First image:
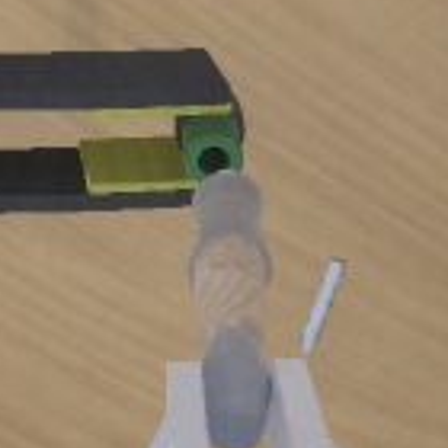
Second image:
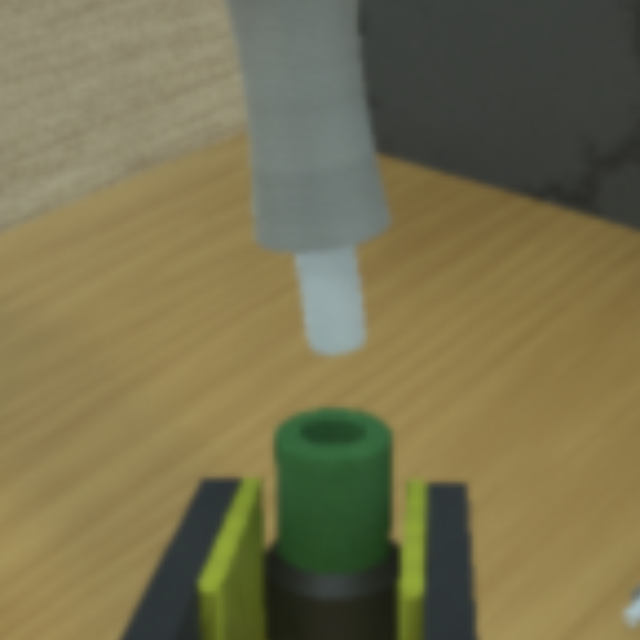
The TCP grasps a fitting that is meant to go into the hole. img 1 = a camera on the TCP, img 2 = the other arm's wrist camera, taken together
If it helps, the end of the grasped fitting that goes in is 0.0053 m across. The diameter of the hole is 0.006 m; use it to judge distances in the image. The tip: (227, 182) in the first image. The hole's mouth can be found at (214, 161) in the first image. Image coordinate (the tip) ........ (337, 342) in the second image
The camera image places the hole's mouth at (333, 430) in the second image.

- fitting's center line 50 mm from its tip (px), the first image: (231, 308)
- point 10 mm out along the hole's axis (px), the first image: (217, 186)
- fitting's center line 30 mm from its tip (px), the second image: (293, 17)
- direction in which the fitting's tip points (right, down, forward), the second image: [0.10, 0.89, 0.44]
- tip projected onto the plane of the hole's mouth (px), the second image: (337, 422)
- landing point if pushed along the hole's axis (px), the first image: (224, 162)

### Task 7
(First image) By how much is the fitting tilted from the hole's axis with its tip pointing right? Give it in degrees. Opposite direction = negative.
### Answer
2.4

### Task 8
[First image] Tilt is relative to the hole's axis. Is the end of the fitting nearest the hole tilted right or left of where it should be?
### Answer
right

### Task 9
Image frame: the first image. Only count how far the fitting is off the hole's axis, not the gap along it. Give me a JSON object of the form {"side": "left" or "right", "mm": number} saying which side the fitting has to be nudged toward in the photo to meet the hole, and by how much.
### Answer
{"side": "left", "mm": 2}

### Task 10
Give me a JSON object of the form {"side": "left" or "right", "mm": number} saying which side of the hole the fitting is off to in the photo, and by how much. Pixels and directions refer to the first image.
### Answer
{"side": "right", "mm": 2}

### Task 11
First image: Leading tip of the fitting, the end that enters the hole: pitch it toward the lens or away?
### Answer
Toward the lens
